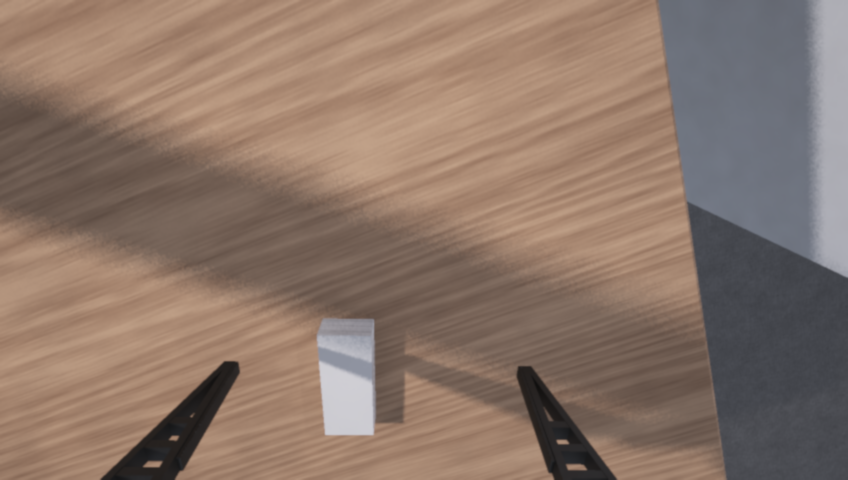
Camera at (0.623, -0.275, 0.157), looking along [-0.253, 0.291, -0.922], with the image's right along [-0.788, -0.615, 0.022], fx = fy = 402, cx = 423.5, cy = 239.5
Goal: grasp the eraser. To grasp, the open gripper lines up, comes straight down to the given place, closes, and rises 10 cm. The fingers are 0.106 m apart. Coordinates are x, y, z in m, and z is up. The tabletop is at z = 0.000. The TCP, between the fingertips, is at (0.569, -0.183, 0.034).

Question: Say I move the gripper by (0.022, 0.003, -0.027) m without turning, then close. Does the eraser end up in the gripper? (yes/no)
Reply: no

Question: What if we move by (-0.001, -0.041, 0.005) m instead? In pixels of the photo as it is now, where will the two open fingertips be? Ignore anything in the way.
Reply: (294, 301) and (601, 307)

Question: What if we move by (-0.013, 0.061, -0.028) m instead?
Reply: (227, 420) and (440, 422)

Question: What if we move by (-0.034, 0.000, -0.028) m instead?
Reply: (330, 360) and (555, 364)
